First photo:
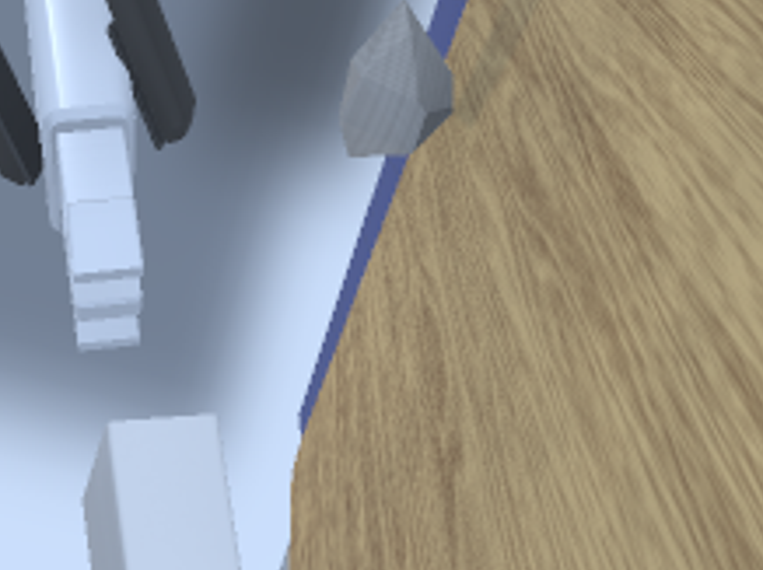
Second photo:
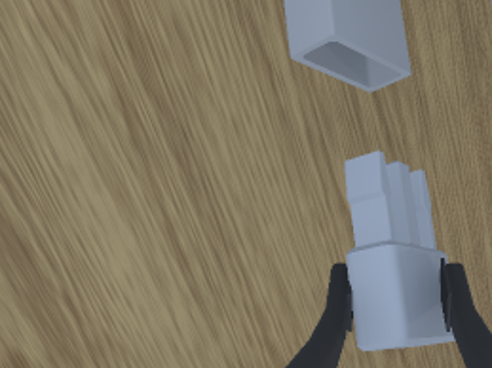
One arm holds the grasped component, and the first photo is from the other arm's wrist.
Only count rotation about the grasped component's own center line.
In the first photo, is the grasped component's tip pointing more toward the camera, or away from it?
toward
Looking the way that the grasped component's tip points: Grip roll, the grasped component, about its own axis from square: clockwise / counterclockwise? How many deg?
counterclockwise, 29 degrees
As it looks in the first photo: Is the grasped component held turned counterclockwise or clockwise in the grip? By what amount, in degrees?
clockwise, 29 degrees
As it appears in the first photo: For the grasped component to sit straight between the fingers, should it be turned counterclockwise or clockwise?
counterclockwise
